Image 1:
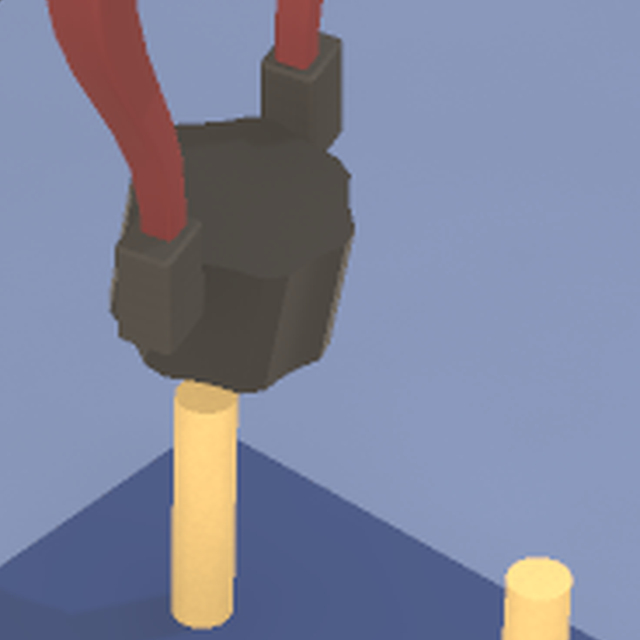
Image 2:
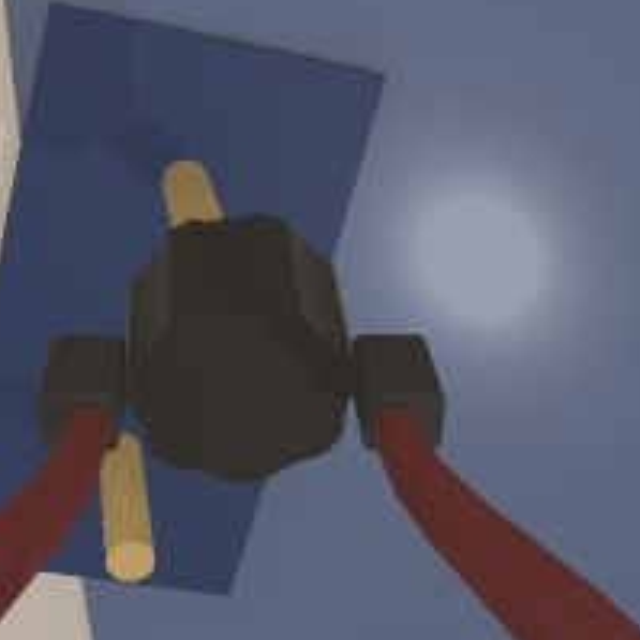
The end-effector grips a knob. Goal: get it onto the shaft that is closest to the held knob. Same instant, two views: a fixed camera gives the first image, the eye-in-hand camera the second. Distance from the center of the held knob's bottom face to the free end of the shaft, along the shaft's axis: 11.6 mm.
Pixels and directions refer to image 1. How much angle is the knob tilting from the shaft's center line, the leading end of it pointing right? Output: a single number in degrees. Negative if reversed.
-7
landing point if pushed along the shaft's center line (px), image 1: (219, 388)
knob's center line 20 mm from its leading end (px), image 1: (245, 195)
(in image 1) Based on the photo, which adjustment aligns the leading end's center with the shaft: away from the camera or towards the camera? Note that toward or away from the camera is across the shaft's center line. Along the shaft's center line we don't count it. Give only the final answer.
towards
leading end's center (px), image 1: (221, 311)
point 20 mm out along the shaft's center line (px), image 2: (228, 322)
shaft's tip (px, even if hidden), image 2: (209, 260)
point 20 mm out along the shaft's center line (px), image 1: (209, 261)
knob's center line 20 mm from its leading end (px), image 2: (242, 399)
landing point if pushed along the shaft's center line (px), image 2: (222, 265)
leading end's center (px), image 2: (233, 299)
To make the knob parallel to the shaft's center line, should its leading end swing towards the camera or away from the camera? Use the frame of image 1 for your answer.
towards
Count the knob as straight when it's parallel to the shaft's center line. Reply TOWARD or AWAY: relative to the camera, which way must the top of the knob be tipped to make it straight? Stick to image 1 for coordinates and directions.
AWAY
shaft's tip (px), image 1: (206, 394)
